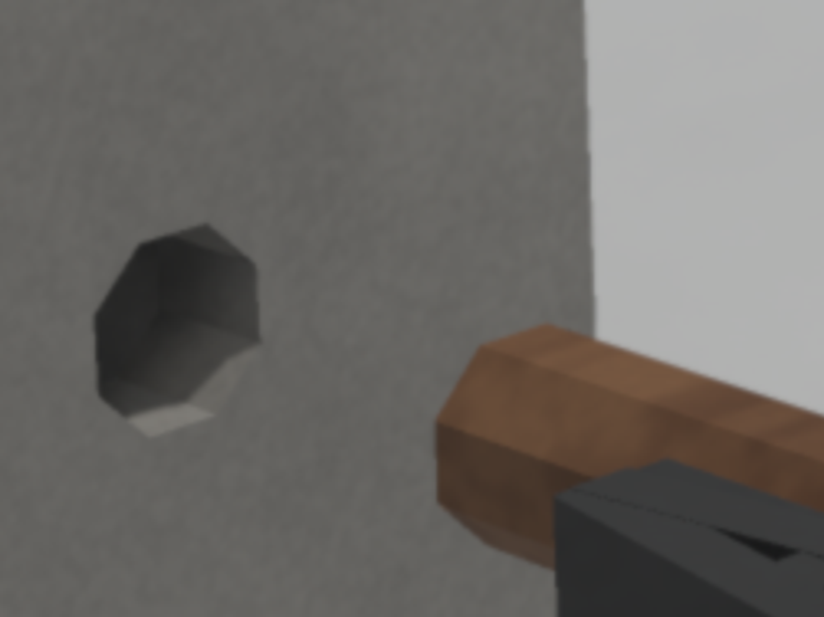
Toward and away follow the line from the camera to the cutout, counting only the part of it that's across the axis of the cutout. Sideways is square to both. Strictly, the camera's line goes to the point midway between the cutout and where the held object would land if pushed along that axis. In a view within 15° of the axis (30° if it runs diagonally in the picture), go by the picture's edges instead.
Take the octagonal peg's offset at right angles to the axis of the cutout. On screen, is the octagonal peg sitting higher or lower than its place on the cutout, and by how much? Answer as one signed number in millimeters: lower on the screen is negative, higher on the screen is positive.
+0.7 mm
